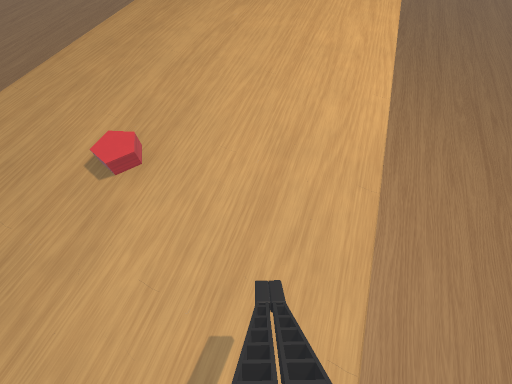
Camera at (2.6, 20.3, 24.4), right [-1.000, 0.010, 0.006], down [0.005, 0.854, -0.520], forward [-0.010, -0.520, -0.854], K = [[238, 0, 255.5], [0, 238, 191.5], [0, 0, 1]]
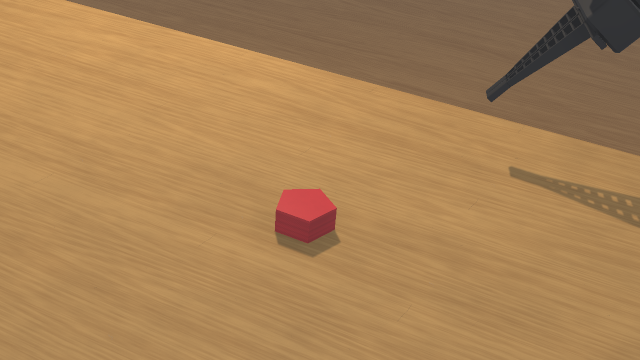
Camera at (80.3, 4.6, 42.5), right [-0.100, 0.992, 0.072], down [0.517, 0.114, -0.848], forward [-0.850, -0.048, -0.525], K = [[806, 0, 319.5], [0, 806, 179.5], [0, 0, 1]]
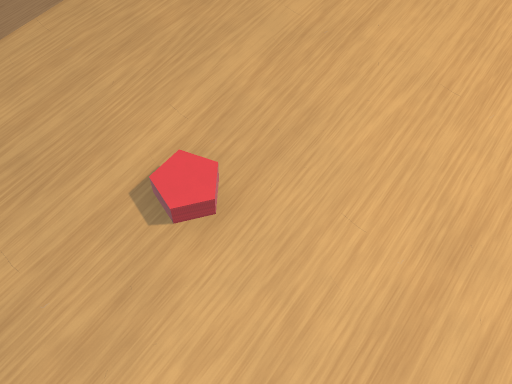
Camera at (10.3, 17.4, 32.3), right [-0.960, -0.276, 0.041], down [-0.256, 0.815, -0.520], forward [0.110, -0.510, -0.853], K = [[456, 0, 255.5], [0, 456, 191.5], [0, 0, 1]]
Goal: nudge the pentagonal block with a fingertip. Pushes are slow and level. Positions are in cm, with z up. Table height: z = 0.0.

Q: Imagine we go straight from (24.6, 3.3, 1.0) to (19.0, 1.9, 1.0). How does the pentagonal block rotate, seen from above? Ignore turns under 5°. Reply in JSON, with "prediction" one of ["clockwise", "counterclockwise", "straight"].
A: {"prediction": "counterclockwise"}
